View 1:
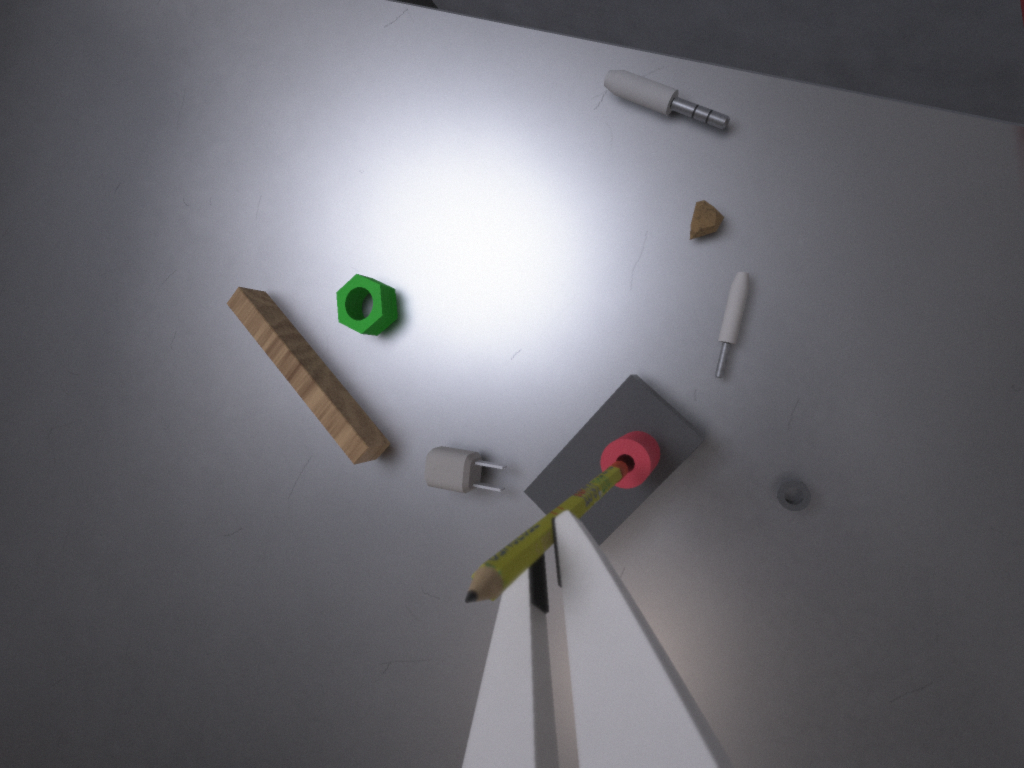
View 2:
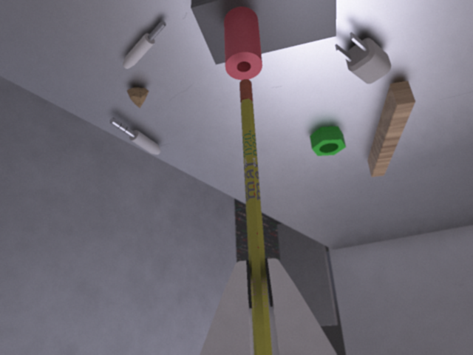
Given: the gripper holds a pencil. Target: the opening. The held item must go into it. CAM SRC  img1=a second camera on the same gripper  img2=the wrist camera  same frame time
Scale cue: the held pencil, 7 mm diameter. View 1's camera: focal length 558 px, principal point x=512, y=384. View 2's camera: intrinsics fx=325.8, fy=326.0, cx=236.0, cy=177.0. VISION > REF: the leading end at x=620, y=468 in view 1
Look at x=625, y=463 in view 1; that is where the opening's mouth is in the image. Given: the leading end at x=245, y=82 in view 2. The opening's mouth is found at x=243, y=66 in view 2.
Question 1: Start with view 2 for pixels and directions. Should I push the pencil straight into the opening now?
Yes. It's lined up and straight, so slide it straight in.
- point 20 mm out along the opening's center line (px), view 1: x=616, y=470
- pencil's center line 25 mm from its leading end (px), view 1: x=608, y=479
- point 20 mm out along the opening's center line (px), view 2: x=245, y=93
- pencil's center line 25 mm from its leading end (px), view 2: x=247, y=118
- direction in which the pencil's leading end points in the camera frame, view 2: [-0.04, -0.89, 0.45]
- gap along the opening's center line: 12.0 mm
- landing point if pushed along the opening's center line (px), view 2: x=244, y=66
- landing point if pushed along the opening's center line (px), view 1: x=625, y=464
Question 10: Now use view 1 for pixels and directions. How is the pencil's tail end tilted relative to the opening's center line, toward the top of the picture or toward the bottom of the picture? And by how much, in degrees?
0°
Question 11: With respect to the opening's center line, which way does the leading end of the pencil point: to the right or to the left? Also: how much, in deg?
0°
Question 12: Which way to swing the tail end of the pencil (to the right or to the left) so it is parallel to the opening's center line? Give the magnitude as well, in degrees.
0°
